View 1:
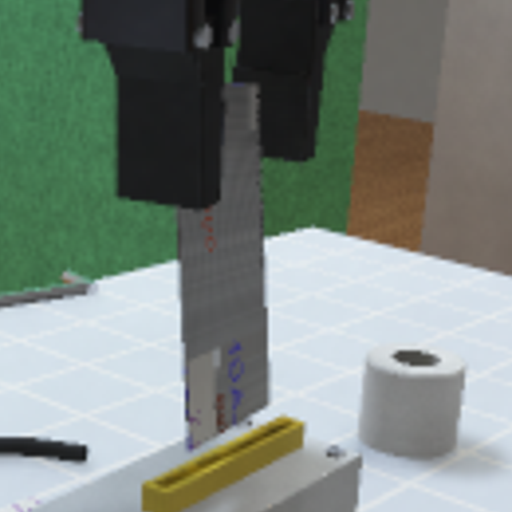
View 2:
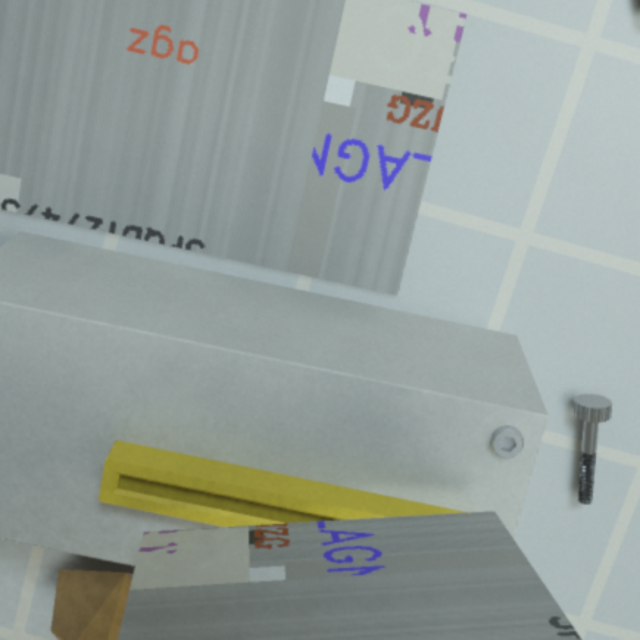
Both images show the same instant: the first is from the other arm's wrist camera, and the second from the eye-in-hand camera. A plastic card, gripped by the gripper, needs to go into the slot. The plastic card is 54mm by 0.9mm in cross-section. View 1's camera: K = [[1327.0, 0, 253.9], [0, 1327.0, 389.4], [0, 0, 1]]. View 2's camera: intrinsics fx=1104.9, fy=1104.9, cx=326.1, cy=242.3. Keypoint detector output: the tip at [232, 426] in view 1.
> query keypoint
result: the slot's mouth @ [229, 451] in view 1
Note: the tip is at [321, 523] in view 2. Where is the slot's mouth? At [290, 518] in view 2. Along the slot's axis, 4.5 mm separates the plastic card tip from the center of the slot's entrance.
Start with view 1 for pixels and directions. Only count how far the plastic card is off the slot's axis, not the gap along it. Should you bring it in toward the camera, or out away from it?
In toward the camera
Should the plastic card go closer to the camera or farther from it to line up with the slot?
Closer
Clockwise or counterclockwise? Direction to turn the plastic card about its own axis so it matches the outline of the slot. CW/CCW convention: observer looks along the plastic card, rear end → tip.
Clockwise
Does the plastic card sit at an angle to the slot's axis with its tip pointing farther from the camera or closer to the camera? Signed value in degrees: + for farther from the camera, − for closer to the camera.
-9
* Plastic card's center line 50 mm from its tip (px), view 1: [223, 230]
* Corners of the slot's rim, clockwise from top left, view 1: [156, 483], [285, 420], [293, 422], [164, 486]
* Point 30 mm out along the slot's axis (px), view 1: [236, 339]
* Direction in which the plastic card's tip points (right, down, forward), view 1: [0.04, 0.98, 0.19]
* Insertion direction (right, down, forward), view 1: [-0.07, 0.93, 0.35]
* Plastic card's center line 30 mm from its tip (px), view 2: [338, 606]
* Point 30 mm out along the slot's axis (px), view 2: [275, 632]
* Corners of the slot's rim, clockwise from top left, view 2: [118, 476], [463, 547], [459, 560], [116, 490]
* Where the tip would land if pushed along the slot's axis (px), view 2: [322, 509]
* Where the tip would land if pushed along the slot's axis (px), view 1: [230, 443]
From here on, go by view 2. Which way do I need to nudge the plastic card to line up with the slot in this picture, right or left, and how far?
Left, 4.9 mm
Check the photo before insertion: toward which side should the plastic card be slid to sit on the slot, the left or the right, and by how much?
The left, 4.9 mm
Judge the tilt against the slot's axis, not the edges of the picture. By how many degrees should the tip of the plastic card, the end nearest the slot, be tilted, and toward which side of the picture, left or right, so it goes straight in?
5° to the right
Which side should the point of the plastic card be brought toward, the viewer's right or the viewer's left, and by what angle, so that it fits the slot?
The viewer's right, 5°
